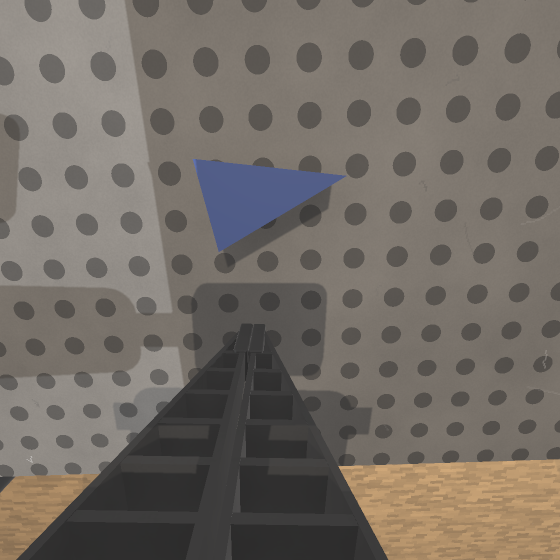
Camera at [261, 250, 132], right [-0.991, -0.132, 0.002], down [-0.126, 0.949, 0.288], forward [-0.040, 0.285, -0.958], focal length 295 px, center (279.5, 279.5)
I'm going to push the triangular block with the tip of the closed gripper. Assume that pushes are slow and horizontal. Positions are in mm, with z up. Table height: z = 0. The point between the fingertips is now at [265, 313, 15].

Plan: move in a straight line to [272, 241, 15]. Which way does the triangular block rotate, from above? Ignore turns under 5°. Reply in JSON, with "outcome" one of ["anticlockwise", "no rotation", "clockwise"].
{"outcome": "clockwise"}
